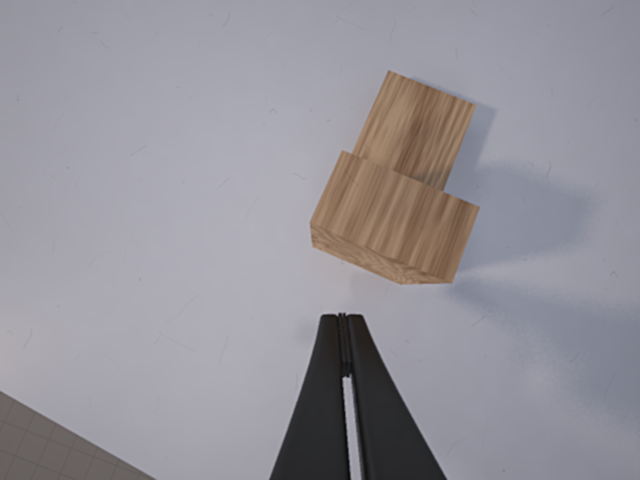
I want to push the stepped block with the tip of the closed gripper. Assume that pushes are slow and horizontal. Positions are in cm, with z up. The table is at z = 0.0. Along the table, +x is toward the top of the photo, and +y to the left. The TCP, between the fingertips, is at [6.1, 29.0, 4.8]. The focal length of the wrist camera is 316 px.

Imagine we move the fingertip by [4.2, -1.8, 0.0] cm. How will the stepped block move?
It slides along with almost no turn.

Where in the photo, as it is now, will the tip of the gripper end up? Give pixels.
[385, 215]

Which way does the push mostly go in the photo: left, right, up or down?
up

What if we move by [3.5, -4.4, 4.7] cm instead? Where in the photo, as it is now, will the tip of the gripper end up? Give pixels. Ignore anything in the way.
[523, 204]

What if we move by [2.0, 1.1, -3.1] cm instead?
[313, 272]

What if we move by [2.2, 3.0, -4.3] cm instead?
[278, 270]

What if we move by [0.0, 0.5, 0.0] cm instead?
[329, 320]

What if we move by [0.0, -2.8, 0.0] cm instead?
[413, 320]

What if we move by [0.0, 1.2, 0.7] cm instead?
[310, 322]

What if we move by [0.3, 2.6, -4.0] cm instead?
[285, 305]

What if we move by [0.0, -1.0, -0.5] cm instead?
[364, 319]
